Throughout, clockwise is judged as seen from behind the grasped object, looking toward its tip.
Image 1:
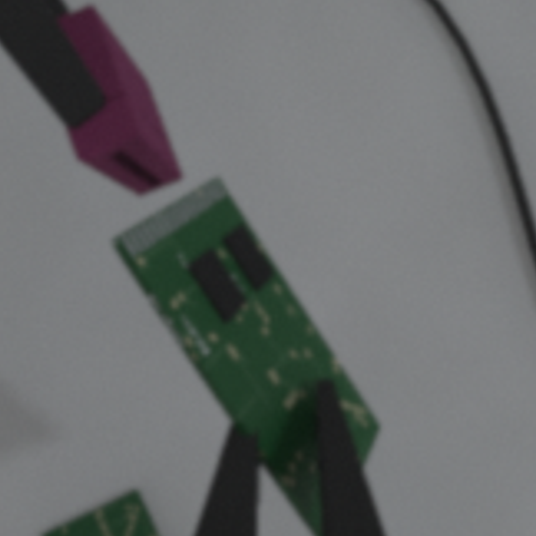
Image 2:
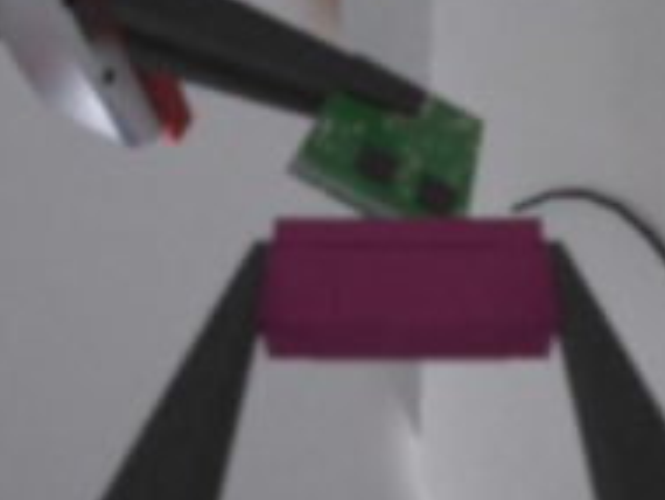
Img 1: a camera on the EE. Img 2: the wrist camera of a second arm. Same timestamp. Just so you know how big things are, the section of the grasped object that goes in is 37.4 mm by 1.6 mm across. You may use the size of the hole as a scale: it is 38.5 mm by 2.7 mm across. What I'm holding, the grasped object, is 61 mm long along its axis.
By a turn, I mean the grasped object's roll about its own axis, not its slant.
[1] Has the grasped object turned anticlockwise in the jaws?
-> yes
